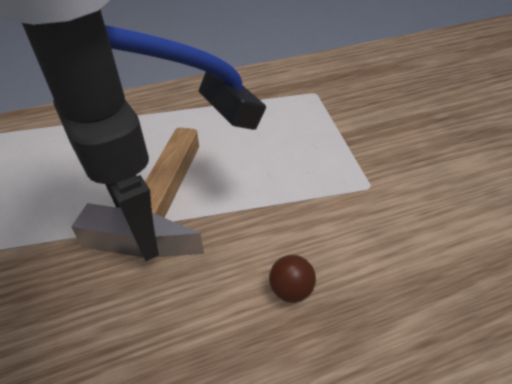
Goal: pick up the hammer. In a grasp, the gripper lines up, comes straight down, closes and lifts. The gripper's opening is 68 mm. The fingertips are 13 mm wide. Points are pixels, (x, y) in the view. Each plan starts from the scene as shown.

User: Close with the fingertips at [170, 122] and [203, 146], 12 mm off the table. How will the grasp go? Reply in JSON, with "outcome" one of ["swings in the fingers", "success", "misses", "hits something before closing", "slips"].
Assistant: {"outcome": "slips"}

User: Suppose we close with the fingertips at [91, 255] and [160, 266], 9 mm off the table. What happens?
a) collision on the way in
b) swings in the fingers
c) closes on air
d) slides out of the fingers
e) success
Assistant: c

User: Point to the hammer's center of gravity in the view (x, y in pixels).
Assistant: [133, 227]
